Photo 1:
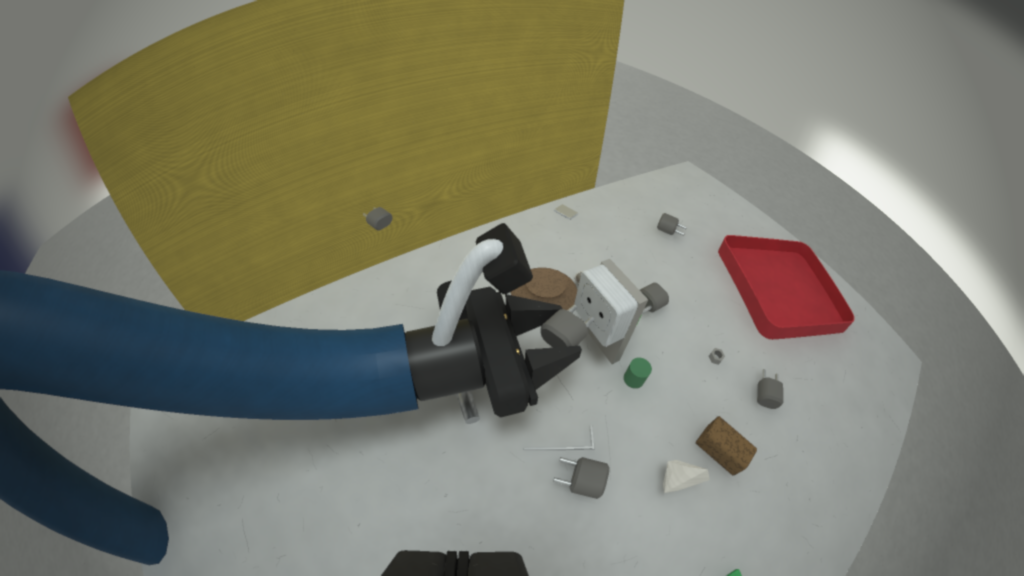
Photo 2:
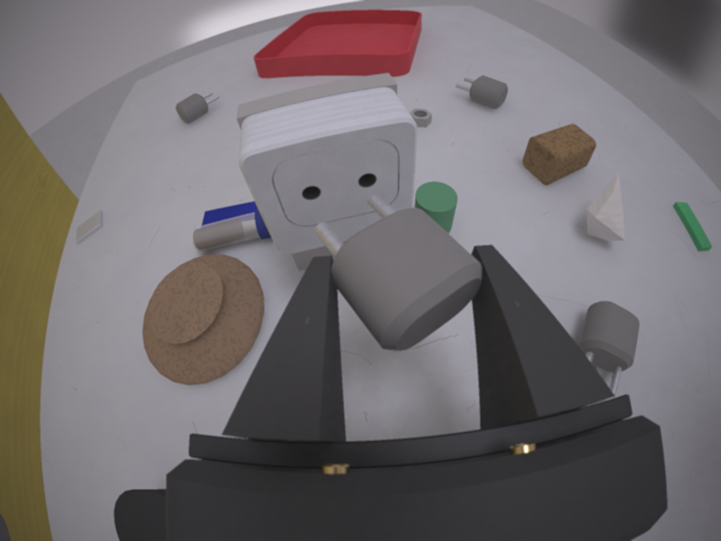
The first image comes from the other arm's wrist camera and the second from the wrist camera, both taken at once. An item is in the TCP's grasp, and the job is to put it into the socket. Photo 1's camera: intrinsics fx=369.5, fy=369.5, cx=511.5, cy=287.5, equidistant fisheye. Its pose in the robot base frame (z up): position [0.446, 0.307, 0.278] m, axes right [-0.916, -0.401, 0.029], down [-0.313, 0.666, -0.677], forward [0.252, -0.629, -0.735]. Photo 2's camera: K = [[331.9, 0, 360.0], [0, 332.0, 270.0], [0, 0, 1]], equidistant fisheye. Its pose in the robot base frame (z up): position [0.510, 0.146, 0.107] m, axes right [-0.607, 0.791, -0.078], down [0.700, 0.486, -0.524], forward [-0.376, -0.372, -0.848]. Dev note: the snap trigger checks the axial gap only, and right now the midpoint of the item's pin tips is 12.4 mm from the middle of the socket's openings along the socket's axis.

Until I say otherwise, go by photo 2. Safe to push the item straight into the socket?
Not yet. Tilt the item's back end 21° to the left, pivoting on its tip. Then guide it straight in.
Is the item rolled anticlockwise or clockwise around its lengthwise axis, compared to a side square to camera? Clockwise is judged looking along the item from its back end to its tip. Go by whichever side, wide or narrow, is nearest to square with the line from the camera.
clockwise
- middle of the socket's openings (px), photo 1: [595, 307]
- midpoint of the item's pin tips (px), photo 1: [583, 312]
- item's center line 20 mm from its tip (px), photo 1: [570, 325]
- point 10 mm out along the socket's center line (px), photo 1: [586, 311]
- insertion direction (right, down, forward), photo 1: [0.89, -0.31, 0.32]
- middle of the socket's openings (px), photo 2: [339, 186]
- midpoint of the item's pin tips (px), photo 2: [347, 212]
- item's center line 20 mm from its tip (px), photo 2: [385, 254]
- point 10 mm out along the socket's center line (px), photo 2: [345, 207]
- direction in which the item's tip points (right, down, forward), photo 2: [-0.55, -0.66, 0.51]
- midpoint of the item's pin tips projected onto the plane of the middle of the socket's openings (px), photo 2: [339, 186]
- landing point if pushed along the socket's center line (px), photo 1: [595, 307]
